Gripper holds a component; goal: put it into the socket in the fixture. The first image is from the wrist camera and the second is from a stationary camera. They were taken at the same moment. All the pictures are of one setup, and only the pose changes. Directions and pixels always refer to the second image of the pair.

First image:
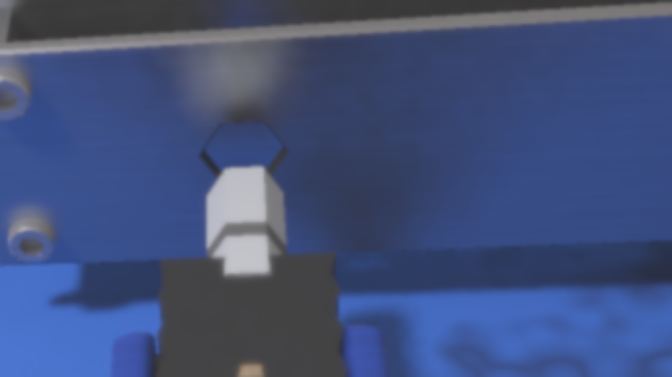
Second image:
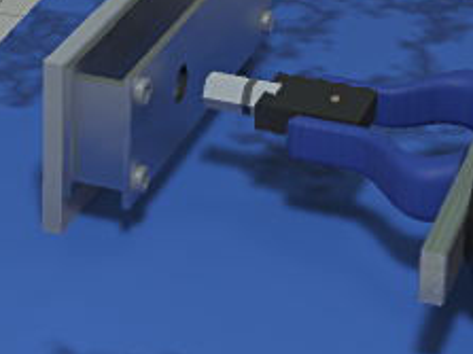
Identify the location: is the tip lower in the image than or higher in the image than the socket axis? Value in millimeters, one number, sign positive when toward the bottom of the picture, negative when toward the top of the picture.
0.0
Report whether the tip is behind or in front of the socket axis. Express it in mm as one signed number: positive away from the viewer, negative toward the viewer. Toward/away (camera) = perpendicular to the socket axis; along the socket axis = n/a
0.0
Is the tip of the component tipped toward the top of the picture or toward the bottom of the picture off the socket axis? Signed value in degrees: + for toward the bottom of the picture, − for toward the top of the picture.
0.0
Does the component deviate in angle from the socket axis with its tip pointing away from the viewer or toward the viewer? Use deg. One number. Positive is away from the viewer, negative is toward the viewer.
0.0

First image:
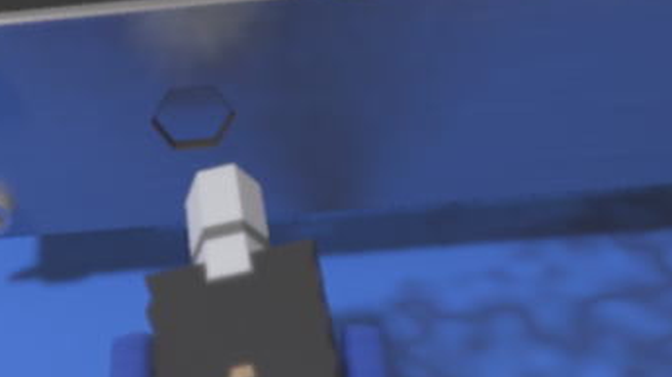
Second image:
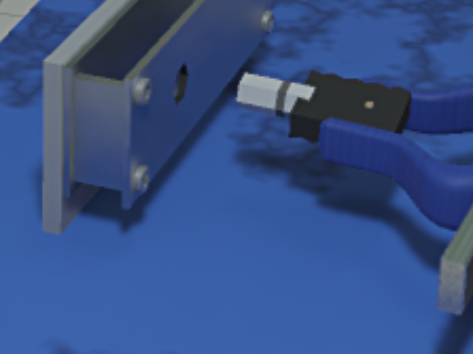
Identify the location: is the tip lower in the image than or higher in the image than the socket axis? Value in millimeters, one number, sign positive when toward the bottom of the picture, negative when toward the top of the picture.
-1.2
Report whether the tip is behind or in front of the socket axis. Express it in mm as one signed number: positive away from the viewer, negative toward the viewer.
+2.4
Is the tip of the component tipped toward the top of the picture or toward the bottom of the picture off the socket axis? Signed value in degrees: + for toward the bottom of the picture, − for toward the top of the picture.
-1.3
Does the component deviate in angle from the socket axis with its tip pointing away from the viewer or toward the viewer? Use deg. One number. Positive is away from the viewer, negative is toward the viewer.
-1.5

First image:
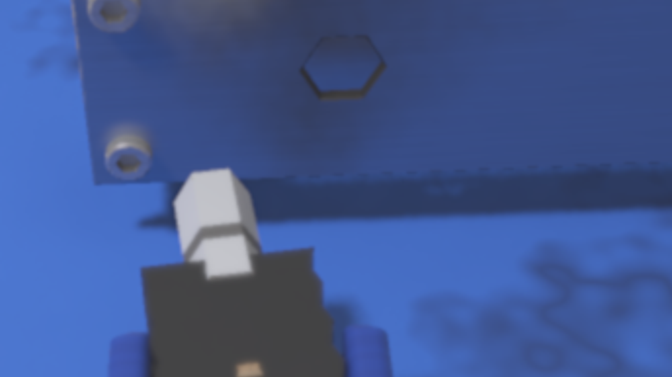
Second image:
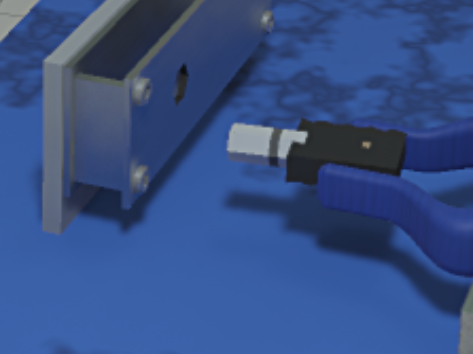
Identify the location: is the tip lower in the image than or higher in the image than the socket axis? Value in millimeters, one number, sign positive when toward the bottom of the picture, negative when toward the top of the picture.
+11.7
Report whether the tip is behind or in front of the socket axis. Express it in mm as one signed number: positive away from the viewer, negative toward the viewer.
-13.1
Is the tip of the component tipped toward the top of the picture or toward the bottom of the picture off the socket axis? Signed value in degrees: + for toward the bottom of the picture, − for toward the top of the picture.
+3.6
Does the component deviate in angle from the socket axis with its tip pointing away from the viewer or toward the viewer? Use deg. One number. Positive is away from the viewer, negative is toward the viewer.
-5.6
